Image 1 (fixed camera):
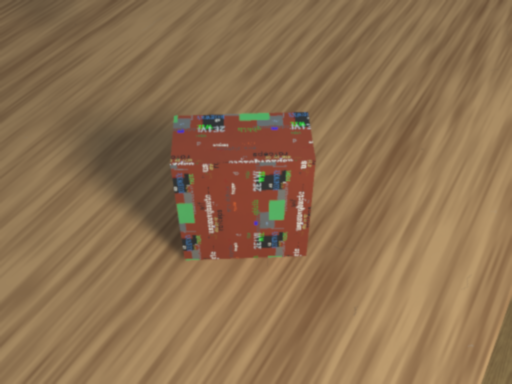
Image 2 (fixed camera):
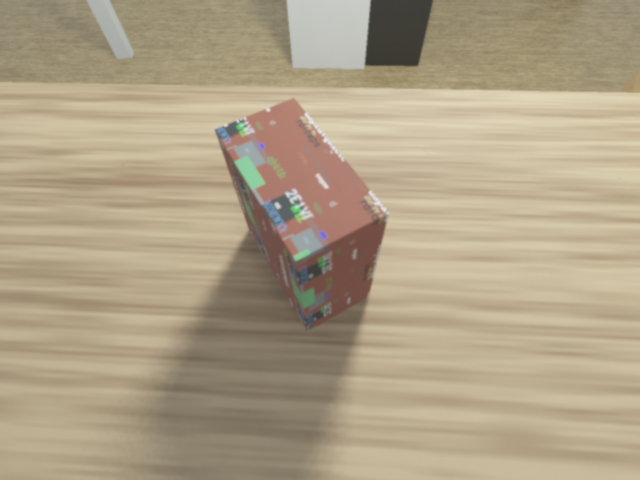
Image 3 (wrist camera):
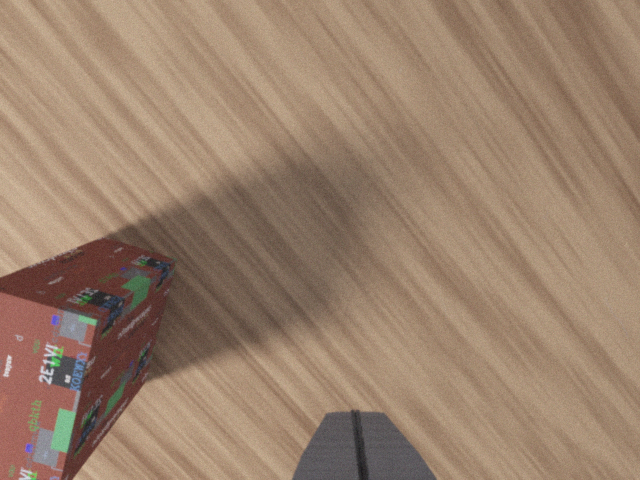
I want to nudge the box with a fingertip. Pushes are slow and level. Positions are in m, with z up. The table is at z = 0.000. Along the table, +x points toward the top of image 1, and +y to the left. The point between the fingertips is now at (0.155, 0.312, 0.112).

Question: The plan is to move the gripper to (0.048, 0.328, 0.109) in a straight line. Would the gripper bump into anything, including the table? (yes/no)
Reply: no
